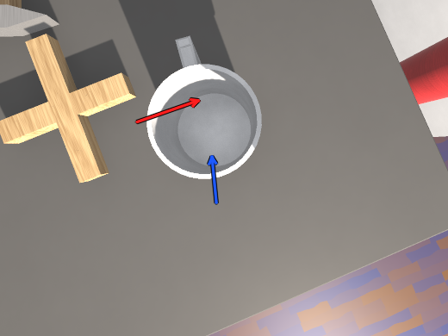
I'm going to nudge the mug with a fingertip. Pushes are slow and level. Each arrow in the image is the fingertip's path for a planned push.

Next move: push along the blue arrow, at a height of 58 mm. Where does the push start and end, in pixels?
From [216, 202] to [211, 156]

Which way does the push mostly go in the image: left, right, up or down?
up

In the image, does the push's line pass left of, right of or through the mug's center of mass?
Through it

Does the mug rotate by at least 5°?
No.
